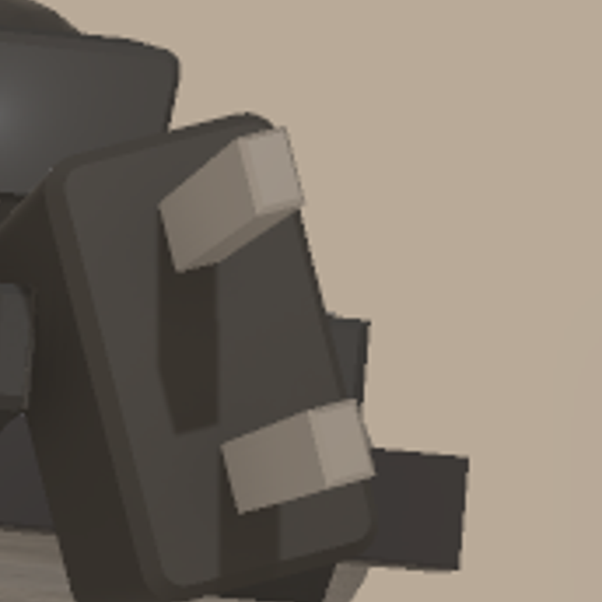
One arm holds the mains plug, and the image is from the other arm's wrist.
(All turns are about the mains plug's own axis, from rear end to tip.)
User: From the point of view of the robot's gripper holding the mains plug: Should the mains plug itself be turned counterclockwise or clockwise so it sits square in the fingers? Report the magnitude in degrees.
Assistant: counterclockwise, 20°

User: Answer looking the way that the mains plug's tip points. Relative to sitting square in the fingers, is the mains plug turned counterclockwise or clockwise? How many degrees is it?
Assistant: clockwise, 20°
